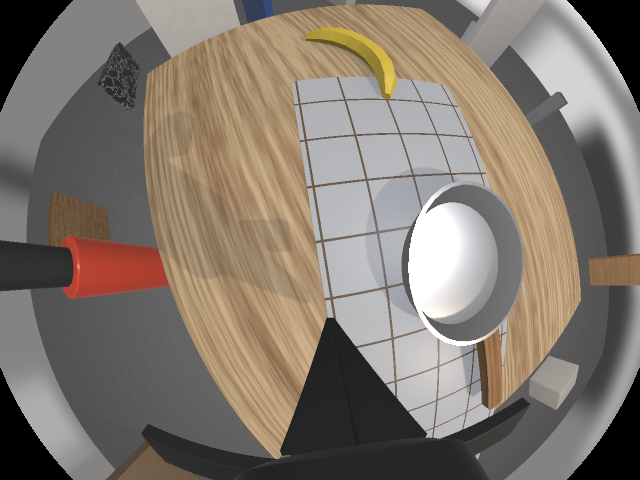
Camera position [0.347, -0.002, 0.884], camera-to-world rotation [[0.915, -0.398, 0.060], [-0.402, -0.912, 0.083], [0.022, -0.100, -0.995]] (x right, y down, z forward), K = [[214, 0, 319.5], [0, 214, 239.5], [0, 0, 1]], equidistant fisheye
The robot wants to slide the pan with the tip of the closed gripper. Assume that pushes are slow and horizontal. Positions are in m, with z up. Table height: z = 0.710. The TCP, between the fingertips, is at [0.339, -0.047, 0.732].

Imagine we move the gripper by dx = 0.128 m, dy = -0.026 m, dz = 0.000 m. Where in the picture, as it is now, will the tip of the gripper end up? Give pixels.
[473, 276]

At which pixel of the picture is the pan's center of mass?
[467, 272]

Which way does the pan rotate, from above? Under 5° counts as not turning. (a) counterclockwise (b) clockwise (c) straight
c

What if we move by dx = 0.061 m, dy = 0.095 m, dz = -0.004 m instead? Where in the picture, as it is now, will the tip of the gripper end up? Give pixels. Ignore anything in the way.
[351, 175]

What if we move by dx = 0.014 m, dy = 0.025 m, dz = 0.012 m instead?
[335, 285]

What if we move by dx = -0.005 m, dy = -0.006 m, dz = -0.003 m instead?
[326, 330]

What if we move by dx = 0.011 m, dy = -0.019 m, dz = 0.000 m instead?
[353, 338]

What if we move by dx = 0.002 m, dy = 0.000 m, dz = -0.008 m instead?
[331, 318]

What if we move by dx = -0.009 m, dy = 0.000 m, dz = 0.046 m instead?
[320, 352]
